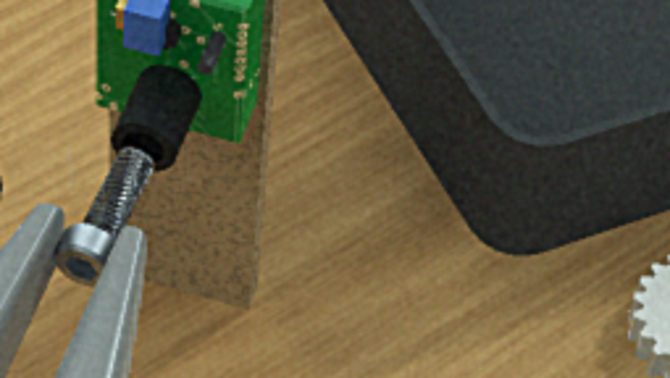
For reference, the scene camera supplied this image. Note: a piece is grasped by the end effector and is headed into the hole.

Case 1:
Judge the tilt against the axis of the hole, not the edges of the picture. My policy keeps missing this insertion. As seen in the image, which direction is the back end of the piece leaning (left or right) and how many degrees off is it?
Left, 2 degrees
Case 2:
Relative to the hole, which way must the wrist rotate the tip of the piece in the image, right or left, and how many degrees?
Left, 2 degrees
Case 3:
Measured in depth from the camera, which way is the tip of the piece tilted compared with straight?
Toward the camera
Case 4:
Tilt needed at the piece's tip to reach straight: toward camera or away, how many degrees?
Away, 3°
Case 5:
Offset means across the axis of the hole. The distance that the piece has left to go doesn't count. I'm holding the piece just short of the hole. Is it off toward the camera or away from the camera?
It's off away from the camera.
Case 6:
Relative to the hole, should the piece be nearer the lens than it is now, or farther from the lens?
Nearer
